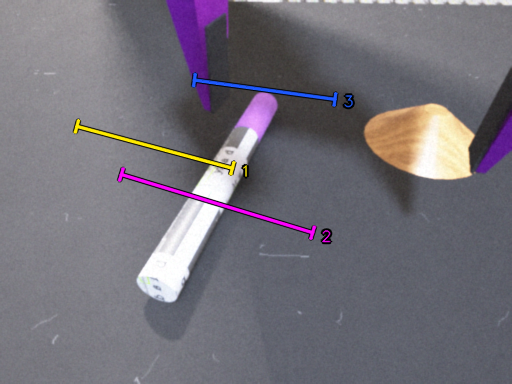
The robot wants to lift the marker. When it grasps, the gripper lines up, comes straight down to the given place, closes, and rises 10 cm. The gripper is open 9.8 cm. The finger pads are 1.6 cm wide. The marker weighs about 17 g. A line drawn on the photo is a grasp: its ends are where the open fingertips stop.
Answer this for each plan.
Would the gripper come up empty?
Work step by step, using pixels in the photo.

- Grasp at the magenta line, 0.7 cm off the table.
Open fingertips: (121, 174) and (312, 232)
Way in: clear.
The fingers overlap it by 0.9 cm from their tips.
Width at the pads: 1.6 cm
Once gripped, the pads press on it head-on.
Weight: about 17 g
Center of mass: (225, 171), 2.2 cm horizontally from the middle of where it's gripped
The pads can hold that.
Answer: No.
